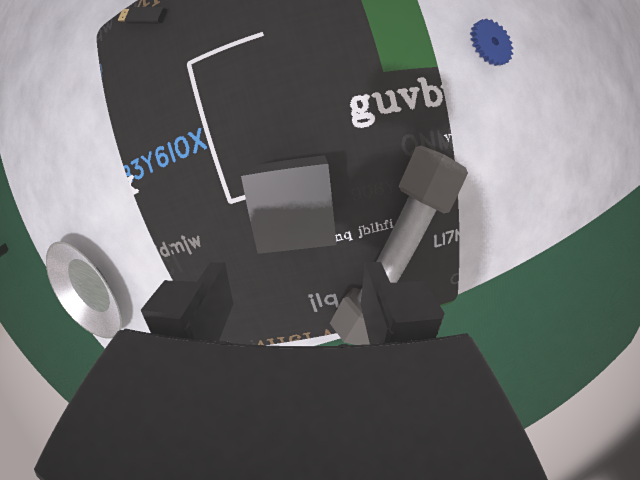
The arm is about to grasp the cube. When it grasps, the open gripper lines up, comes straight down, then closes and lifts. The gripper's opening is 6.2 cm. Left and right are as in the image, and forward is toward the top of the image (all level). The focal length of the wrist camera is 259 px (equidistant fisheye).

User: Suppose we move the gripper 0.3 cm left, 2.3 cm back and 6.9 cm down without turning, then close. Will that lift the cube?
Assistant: No

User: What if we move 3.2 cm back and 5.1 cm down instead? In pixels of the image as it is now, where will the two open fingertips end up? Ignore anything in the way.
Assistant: (257, 281) and (346, 281)

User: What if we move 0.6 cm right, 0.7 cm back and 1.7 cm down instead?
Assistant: (251, 277) and (367, 276)
